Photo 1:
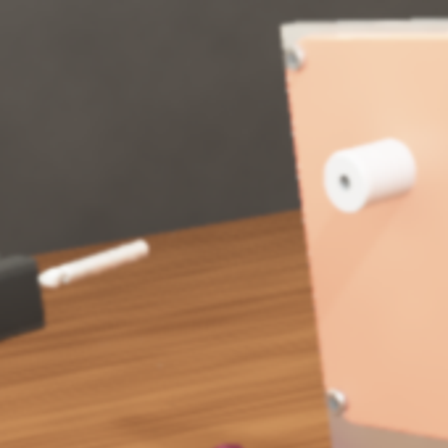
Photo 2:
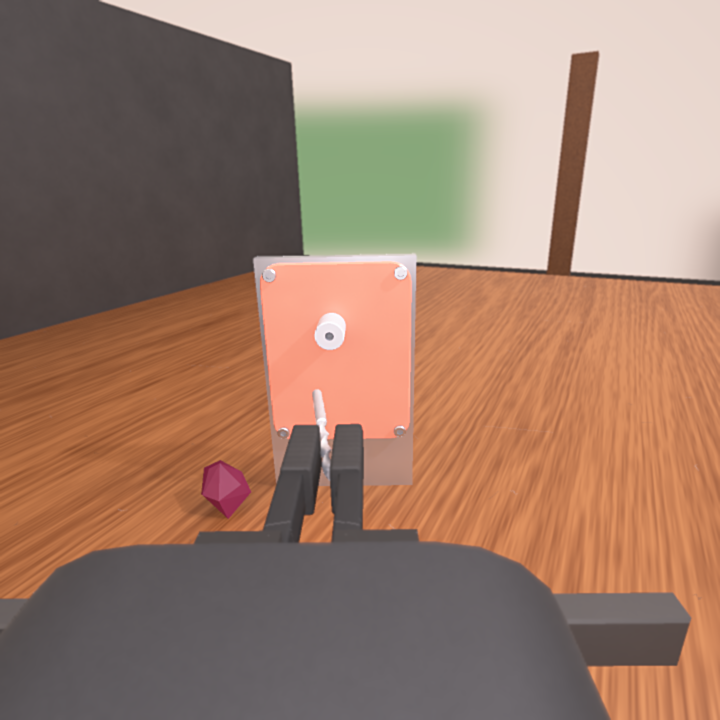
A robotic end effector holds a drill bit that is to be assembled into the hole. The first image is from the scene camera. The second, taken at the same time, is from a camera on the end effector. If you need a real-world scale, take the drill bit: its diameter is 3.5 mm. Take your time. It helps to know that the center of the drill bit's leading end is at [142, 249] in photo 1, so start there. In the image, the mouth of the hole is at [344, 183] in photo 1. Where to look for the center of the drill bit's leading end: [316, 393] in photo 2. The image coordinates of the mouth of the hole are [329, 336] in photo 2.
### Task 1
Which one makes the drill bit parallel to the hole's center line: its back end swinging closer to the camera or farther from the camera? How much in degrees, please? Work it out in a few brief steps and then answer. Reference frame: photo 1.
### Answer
Leading end at [142, 249]
20 mm back along its center line: [76, 271]
If it were straight, that would be at [65, 270]
The difference has a component of 9.2 px closer to the camera
At about 2.77 px/mm, that's 9.2 / 2.77 = 3.3 mm
Its back end leans asin(3.3 / 20) = 9° that way, so its leading end points farther from the camera
So: 9° farther

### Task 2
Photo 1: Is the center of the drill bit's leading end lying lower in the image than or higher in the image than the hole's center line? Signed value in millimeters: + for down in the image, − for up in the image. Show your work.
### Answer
Leading end at [142, 249], hole at [344, 183]
Gap along the axis ≈ 59.9 mm
Pushed straight in, it lands at [345, 191]
Its miss has a component of 8.3 px down in the image
Scale that way ≈ 4.28 px/mm
Offset = 8.3 / 4.28 = 1.9 mm
So: 1.9
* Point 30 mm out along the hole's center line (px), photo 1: [247, 210]
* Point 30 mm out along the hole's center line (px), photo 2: [323, 358]
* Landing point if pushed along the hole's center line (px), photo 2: [329, 340]

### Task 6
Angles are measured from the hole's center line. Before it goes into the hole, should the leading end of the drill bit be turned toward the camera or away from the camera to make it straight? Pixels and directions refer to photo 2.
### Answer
toward

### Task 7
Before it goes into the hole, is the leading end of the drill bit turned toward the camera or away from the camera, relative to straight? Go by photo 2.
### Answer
away
